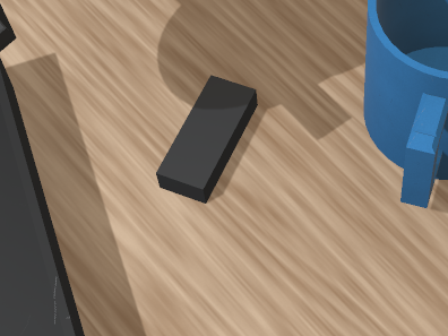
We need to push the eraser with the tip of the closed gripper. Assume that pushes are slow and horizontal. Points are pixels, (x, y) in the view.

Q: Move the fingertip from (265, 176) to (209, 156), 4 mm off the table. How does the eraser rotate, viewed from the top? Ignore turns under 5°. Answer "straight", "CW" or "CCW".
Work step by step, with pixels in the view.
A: In the view, it goes mostly left.
The center of mass is at (208, 137).
The push's line passes below the center of mass.
Pushing left, below the center of mass, turns it clockwise.
Answer: CW
